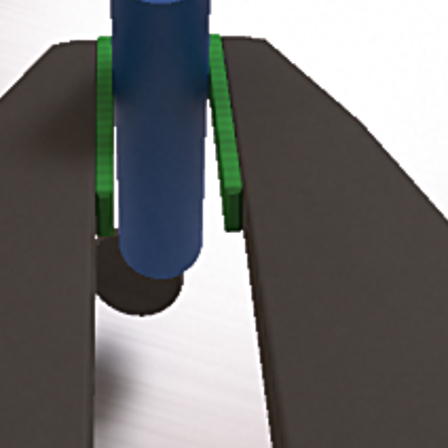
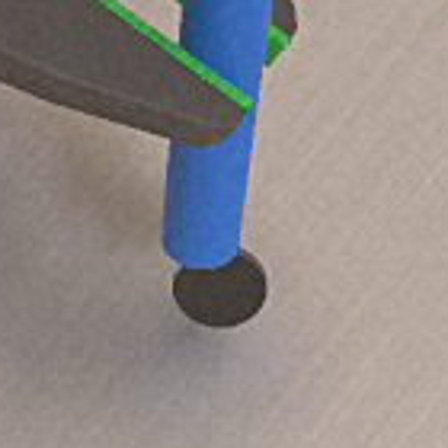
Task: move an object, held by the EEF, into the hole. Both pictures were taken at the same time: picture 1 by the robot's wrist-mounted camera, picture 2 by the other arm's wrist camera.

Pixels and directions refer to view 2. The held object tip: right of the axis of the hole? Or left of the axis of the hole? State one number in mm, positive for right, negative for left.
-2.4
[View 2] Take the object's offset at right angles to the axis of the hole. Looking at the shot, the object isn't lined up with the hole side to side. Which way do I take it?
Right
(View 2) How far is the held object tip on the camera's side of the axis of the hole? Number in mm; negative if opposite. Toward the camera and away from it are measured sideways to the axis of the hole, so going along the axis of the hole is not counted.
-0.4
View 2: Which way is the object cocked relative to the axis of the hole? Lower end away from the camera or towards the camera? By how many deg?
Towards, 13°
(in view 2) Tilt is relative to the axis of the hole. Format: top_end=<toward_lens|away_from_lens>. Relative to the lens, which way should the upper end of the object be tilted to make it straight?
top_end=toward_lens
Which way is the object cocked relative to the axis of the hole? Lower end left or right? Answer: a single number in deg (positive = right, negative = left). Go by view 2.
-3
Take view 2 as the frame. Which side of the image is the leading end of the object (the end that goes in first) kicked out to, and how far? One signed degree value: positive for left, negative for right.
3°
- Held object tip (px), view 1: (161, 240)
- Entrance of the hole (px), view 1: (135, 269)
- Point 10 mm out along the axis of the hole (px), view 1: (155, 219)
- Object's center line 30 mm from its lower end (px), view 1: (160, 65)
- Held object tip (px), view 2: (199, 239)
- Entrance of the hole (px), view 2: (219, 285)
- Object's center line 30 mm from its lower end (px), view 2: (222, 38)
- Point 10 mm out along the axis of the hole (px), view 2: (221, 242)
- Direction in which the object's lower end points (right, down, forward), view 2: [-0.01, 0.70, 0.71]
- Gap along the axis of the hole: 9.9 mm
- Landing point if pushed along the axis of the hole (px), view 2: (199, 281)
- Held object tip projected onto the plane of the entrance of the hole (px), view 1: (140, 289)
